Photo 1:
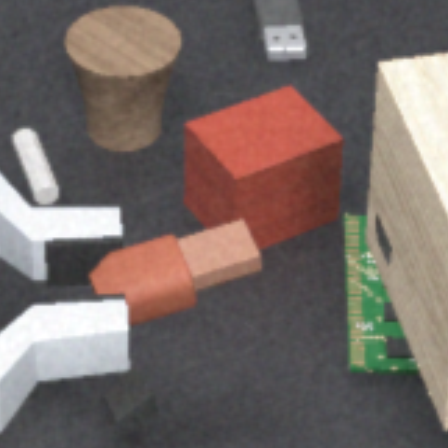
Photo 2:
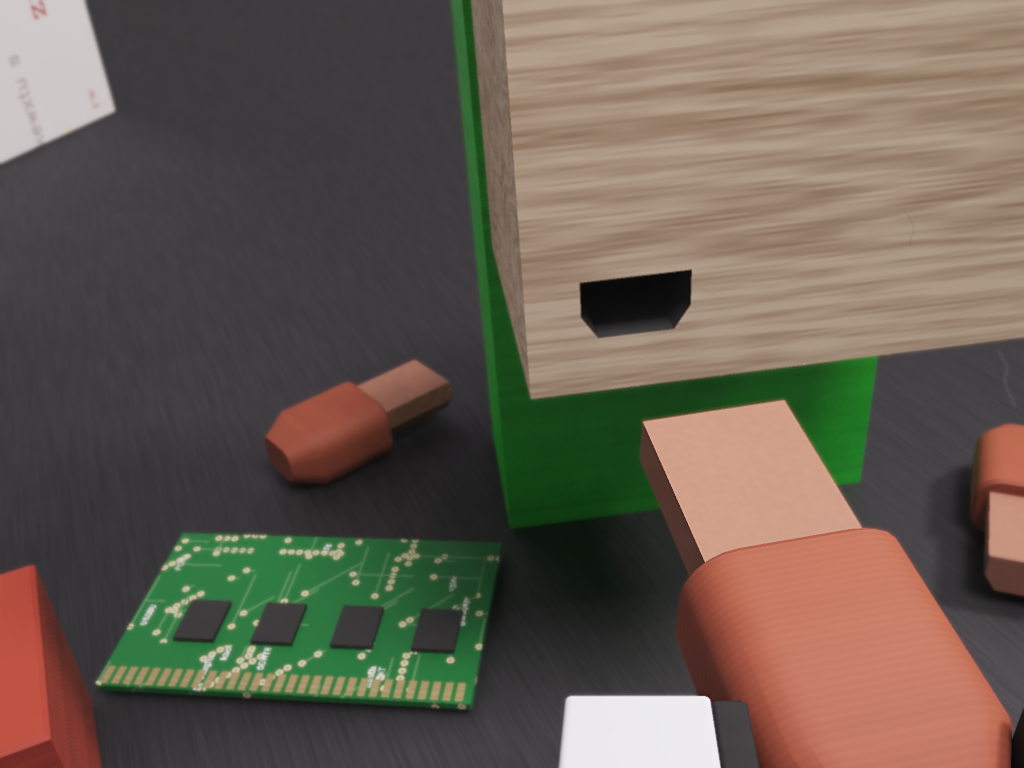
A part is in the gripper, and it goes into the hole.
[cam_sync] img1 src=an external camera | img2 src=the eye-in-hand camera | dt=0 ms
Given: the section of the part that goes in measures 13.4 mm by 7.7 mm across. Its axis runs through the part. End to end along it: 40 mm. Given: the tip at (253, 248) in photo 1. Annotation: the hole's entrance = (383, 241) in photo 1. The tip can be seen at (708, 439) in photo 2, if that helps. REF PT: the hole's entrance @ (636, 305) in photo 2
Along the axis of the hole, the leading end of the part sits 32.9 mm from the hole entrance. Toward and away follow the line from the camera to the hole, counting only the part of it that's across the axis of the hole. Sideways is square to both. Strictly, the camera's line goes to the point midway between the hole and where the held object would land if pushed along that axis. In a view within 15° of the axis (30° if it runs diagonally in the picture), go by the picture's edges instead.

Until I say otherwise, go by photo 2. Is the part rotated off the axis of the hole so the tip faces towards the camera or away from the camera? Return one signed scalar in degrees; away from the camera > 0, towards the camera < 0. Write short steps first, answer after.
Tip at (708, 439)
30 mm back along its center line: (852, 724)
If it were straight, that would be at (831, 690)
The difference has a component of 43.8 px away from the camera
At about 9.02 px/mm, that's 43.8 / 9.02 = 4.9 mm
Its back end leans asin(4.9 / 30) = 9° that way, so its tip points towards the camera
=> -9
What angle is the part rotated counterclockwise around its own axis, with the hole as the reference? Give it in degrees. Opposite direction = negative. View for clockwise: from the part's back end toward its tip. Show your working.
Across its tip, its midline runs from (639, 450) to (776, 429)
Matched to the hole, that would run from (639, 452) to (777, 427)
So it's rolled about 2° clockwise
=> -2
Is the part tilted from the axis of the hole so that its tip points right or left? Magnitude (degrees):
left, 1°
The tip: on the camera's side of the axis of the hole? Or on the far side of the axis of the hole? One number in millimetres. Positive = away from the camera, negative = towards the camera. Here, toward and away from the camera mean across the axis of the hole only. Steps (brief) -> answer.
Photo 2: tip at (708, 439), hole at (636, 305)
Photo 1: tip at (253, 248), hole at (383, 241)
Let g be the gap along the axis, d the offset away from photo 2's camera, and s the offset to the right in photo 2
s ≈ 0.7 mm
In photo 2 it looks 14.2 mm out along the axis: 0.51 g + 0.86 d = 14.2
In photo 1 it looks 31.5 mm out along the axis: 0.97 g + 0.09 d - 0.23 s = 31.5
Solving: g = 32.9 mm, d = -3.0 mm
=> -3.0
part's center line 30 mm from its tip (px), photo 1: (136, 284)
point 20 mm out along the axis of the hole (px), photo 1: (304, 252)
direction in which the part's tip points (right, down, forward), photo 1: [0.95, -0.28, 0.15]
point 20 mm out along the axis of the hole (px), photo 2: (678, 393)
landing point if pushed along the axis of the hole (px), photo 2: (631, 281)
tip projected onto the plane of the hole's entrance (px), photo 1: (383, 229)
